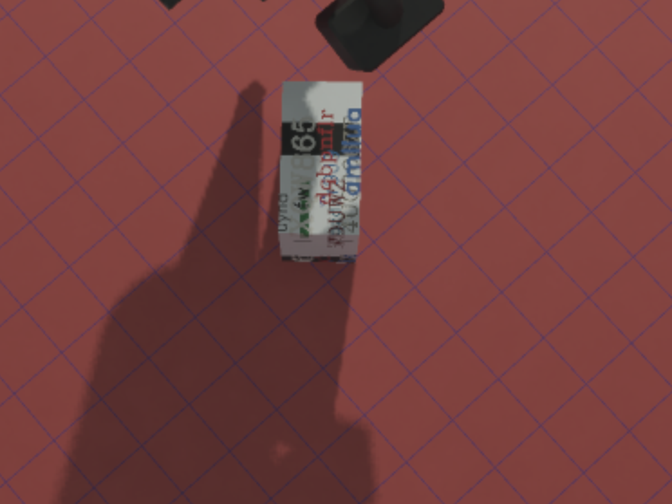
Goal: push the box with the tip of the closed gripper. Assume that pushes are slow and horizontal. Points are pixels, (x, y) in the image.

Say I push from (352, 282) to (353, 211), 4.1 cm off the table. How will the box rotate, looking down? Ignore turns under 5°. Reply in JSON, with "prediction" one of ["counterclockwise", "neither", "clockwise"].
{"prediction": "counterclockwise"}
